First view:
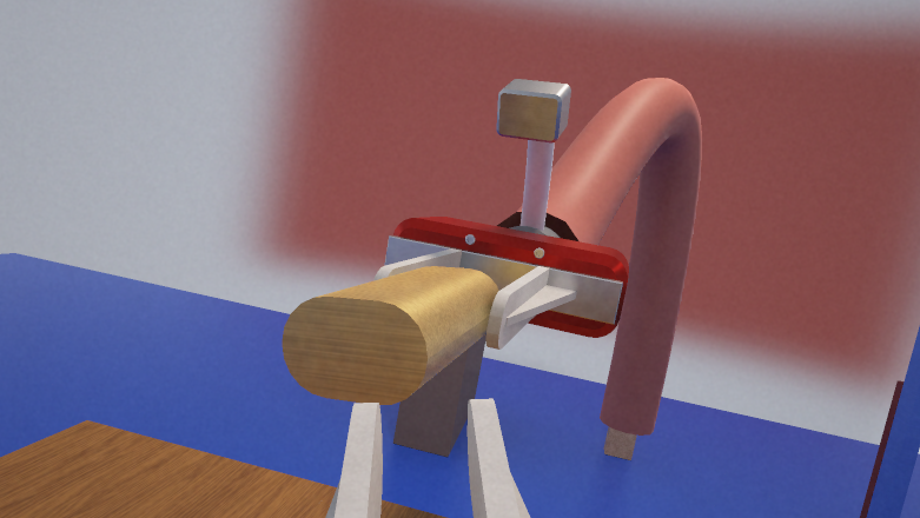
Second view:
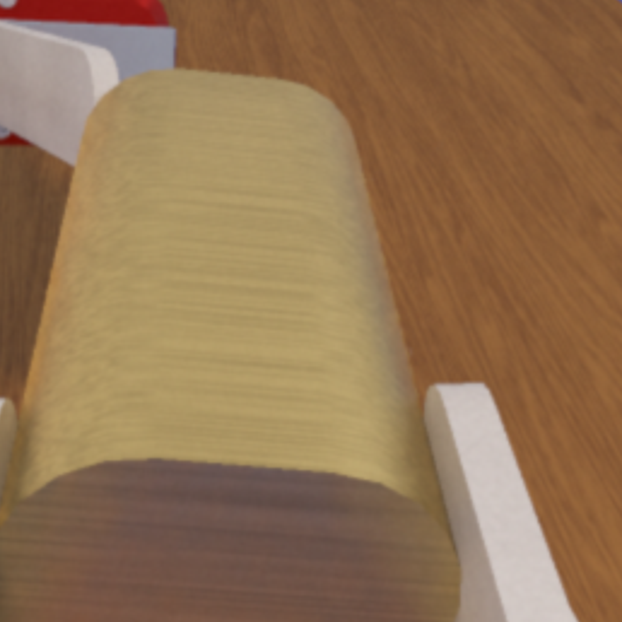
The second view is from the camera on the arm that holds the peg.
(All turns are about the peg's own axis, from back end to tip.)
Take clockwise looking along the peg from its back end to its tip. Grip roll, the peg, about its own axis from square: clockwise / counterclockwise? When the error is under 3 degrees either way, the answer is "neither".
clockwise
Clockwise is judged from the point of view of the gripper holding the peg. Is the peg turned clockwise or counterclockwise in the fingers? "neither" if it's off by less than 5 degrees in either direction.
clockwise
